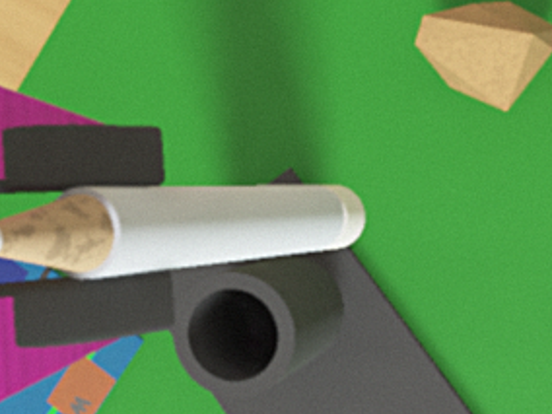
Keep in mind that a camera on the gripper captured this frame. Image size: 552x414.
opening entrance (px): (232, 335)
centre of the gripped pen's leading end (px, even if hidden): (337, 216)
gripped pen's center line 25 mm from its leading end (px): (270, 220)
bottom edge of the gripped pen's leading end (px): (336, 240)
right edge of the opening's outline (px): (278, 337)
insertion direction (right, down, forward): [0.39, -0.02, 0.92]
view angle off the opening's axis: 17°
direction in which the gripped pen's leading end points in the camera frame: [0.54, -0.01, 0.84]
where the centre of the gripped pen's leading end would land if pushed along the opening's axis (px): (341, 215)
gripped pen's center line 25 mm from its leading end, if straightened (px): (301, 222)
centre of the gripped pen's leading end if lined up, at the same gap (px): (226, 337)
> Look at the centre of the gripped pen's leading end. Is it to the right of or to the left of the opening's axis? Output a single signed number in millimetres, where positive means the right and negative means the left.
17
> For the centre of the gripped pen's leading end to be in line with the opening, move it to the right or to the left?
left
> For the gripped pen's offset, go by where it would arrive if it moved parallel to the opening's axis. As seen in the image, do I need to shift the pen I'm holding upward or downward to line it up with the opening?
downward
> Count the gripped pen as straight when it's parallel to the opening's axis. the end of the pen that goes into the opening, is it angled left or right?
right
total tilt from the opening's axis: 10°
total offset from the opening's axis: 26 mm
